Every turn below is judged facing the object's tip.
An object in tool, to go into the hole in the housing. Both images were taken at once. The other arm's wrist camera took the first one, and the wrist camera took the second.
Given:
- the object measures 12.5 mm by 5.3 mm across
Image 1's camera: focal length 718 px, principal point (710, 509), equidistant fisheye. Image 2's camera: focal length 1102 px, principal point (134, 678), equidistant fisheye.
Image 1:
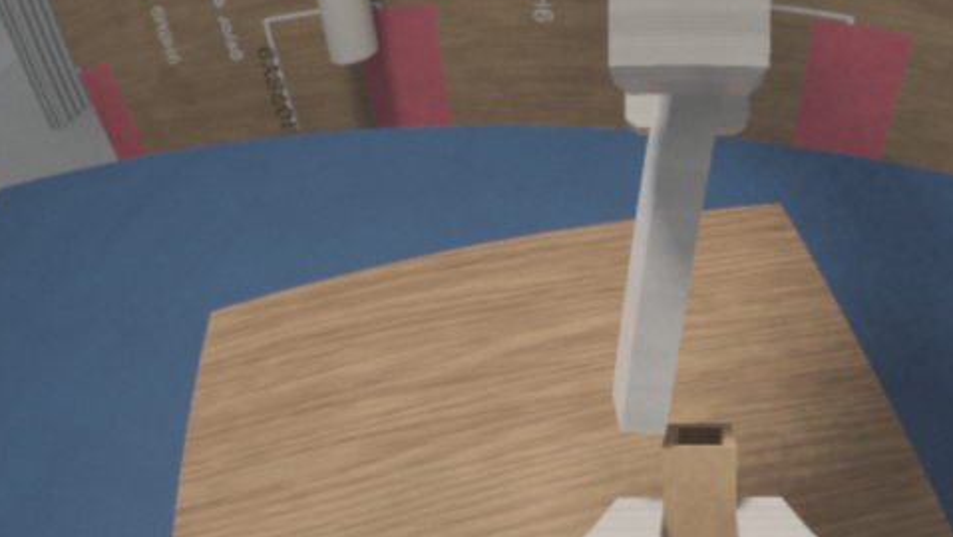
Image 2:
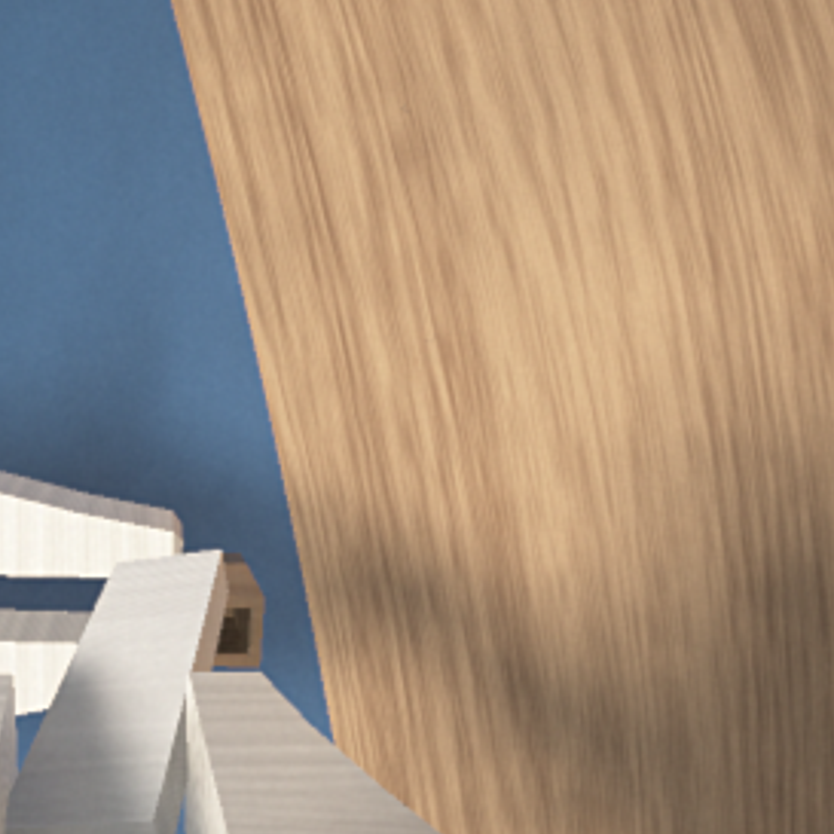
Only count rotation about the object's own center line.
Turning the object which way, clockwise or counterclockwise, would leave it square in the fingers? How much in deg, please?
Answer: 12° counterclockwise

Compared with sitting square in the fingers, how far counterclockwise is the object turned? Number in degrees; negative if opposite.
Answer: -12
